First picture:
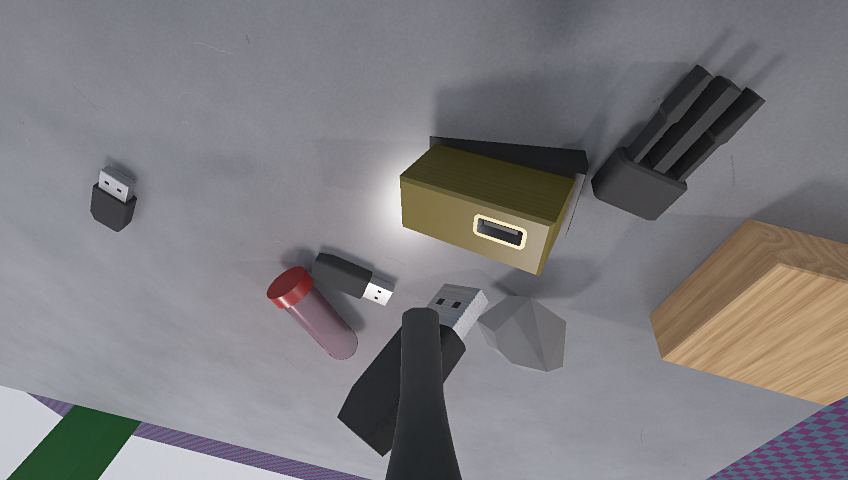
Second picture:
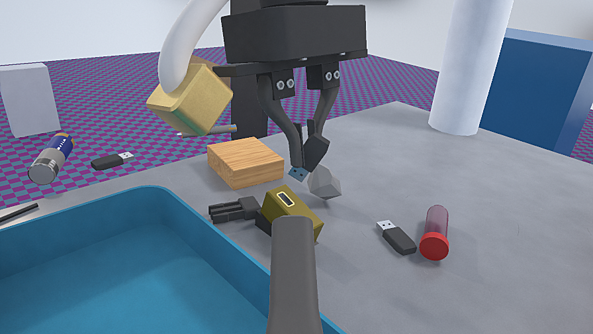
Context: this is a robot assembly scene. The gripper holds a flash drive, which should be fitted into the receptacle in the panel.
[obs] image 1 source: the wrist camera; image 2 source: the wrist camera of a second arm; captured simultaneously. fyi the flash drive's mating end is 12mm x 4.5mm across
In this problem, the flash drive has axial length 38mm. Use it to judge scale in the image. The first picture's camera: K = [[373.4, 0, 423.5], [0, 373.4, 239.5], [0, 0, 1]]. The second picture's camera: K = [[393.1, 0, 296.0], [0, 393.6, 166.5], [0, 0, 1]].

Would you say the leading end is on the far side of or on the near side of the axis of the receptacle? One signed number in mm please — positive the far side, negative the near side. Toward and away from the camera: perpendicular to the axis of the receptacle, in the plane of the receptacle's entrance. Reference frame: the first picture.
+2

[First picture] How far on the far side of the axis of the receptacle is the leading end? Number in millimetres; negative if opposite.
+2

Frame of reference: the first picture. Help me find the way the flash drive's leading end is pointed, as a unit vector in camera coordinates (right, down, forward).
[0.59, -0.65, 0.47]

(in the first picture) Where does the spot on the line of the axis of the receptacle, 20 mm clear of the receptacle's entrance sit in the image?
(468, 280)

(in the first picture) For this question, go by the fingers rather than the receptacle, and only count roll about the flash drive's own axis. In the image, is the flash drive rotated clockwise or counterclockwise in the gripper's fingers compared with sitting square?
counterclockwise

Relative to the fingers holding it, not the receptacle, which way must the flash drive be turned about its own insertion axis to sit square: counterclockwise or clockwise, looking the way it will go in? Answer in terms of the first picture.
Clockwise

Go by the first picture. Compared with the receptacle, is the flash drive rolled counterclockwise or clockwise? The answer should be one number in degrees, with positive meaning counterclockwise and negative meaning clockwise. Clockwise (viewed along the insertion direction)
+31

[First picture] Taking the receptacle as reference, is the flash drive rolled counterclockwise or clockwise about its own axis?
counterclockwise

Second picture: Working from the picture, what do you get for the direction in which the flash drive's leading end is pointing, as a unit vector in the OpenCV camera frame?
[-0.47, 0.69, 0.55]

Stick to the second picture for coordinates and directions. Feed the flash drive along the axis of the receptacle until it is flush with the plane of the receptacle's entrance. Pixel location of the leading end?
(287, 197)

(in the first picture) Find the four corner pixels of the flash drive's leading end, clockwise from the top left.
(444, 282), (481, 288), (489, 302), (453, 295)

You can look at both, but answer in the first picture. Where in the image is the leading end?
(466, 292)

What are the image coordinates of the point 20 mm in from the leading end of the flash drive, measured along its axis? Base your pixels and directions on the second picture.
(308, 157)

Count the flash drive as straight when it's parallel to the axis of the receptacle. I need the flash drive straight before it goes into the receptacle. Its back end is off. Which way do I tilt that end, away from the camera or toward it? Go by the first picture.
Toward the camera.

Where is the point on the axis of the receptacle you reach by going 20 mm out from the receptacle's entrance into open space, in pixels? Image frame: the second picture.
(292, 179)

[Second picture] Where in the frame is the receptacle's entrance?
(285, 199)

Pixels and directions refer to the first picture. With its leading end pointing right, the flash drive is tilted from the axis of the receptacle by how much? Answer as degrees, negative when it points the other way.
+4

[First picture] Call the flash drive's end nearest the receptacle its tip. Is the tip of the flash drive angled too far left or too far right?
Too far right

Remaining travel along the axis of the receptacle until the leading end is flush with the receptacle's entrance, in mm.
22 mm

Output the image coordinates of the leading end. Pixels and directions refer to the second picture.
(295, 176)

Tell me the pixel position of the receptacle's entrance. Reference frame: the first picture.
(499, 231)

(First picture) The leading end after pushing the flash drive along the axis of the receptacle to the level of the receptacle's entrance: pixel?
(499, 238)

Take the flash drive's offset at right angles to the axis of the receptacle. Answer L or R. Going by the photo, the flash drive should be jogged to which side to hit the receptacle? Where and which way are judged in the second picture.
L

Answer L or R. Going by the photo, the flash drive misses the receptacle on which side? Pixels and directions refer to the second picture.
R
